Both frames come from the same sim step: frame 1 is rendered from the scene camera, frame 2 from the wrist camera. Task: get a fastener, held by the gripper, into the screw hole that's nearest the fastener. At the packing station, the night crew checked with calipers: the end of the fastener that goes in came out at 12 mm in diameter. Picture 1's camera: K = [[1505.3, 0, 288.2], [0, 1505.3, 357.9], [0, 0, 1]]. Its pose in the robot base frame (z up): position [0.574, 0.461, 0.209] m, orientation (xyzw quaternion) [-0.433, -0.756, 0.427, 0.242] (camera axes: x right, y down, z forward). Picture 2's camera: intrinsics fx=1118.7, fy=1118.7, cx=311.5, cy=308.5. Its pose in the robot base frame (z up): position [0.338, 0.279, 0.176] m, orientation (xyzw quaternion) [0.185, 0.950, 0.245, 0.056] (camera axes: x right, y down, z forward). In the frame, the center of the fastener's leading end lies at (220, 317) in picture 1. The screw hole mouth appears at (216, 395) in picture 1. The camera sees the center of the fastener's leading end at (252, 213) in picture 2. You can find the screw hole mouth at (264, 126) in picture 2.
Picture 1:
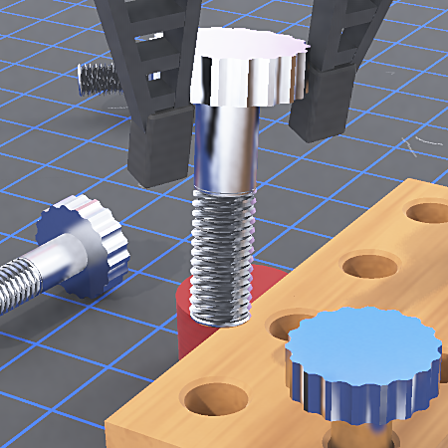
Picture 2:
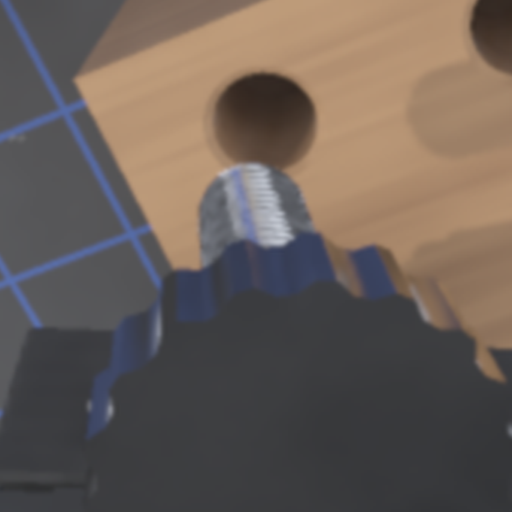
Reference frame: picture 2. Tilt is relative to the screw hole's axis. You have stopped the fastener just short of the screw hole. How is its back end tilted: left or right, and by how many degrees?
Right, 6.7°
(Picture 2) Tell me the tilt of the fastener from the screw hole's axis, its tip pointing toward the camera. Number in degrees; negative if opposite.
-5.9
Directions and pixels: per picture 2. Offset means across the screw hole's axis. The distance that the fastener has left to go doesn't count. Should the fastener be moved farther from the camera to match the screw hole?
No
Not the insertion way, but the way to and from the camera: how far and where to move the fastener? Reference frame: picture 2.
2.9 mm closer to the camera
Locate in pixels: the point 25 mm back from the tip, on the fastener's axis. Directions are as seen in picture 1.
(224, 192)
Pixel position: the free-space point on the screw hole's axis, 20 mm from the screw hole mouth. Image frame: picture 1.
(213, 308)
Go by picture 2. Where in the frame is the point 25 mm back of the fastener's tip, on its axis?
(271, 309)
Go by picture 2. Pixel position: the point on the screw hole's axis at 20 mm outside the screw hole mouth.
(254, 191)
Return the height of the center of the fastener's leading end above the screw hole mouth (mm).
19.4
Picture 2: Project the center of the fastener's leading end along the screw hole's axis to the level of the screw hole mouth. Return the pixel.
(262, 148)
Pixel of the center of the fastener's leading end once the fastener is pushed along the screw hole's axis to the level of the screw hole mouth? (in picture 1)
(222, 402)
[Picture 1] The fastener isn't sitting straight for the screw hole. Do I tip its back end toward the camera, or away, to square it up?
Toward
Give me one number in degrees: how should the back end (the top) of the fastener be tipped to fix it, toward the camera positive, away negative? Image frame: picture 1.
+8.2°
